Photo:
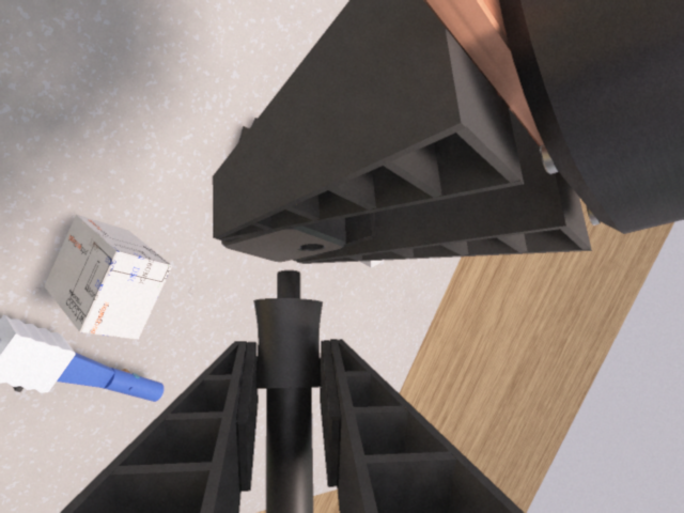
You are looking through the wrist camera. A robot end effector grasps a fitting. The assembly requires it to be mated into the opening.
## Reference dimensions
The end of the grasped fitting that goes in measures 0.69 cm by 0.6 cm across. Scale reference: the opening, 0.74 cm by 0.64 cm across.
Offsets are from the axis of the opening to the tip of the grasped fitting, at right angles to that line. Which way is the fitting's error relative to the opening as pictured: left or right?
Left

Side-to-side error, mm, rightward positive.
-6.1 mm

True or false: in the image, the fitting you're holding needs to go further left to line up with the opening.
False

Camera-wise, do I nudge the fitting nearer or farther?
farther
